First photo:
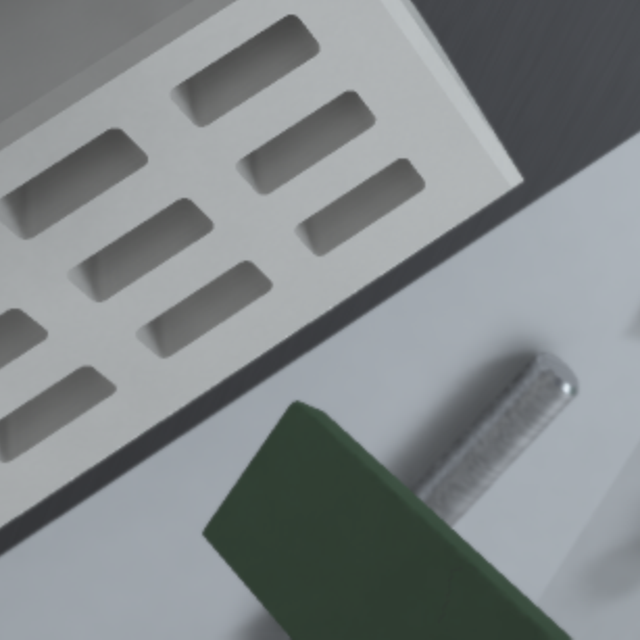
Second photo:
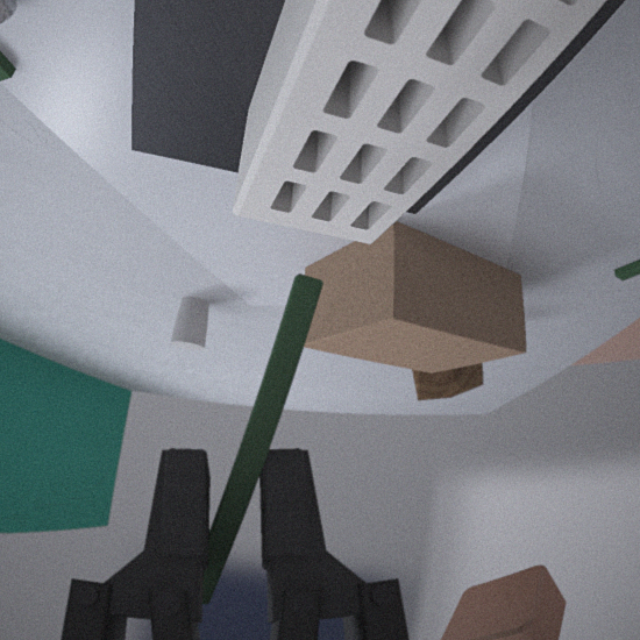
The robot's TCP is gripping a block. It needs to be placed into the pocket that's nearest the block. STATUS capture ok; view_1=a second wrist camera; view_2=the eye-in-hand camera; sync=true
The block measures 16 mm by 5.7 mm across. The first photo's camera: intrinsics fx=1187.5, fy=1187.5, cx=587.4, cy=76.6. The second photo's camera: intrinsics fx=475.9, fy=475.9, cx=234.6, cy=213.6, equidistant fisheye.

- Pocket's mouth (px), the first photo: (205, 309)
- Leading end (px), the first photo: (263, 470)
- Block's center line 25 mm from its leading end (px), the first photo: (409, 620)
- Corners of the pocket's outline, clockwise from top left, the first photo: (131, 333), (247, 257), (276, 286), (163, 361)
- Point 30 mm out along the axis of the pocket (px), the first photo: (244, 494)
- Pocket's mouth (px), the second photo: (314, 152)
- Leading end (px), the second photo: (308, 277)
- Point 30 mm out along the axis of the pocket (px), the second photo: (305, 269)
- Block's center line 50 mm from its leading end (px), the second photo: (239, 486)
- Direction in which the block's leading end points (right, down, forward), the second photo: [0.30, -0.95, 0.13]
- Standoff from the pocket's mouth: 30.3 mm
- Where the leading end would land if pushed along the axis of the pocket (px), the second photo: (316, 162)
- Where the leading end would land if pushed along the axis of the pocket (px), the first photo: (219, 286)
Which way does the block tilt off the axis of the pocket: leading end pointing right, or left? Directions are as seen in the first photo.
Left
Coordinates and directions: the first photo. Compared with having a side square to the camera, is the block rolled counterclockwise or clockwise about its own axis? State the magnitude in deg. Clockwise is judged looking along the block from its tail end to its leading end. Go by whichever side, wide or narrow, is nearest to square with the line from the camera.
Counterclockwise, 17 degrees
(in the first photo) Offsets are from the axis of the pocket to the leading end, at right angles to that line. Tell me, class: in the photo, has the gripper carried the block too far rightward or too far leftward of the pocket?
It has carried it too far rightward.
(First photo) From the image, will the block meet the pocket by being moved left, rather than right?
Yes
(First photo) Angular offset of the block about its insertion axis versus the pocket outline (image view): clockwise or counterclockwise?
counterclockwise
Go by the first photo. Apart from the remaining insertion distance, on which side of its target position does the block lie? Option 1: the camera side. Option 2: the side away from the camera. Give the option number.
1
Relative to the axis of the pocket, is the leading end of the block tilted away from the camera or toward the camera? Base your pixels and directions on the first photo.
Away
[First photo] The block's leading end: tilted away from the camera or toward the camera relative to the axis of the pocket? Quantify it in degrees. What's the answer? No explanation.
Away, 3 degrees
